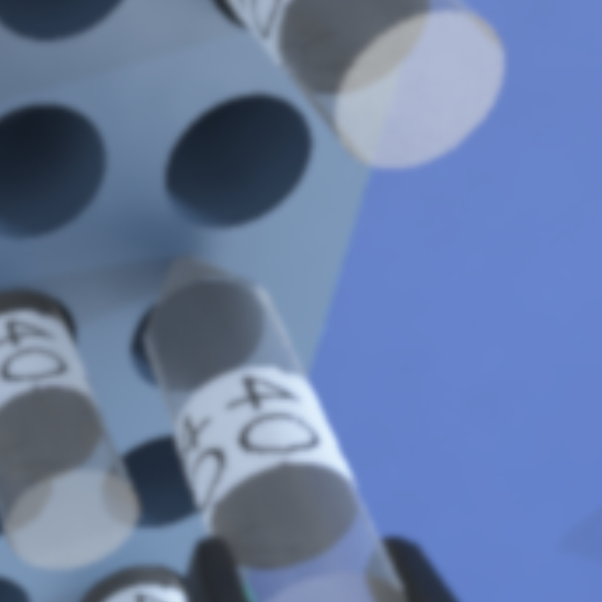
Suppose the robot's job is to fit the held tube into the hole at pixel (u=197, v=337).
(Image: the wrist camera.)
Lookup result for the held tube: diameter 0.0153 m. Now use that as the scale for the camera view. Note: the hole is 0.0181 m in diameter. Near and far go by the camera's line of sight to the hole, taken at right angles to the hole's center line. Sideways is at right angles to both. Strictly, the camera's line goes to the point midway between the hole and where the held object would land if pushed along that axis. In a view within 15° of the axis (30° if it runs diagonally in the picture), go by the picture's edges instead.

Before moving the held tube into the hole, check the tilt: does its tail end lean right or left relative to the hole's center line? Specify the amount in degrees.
left, 4°

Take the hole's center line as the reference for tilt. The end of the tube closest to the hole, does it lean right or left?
It leans right.

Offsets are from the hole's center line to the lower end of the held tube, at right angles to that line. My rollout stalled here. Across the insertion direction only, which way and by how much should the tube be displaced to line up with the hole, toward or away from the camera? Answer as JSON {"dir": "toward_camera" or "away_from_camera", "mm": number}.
{"dir": "away_from_camera", "mm": 12}
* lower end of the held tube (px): (185, 267)
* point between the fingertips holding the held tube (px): (295, 556)
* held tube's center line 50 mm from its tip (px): (288, 531)

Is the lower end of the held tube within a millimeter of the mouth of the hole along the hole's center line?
yes
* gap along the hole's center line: 0 mm
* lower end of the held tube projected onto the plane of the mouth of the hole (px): (184, 266)
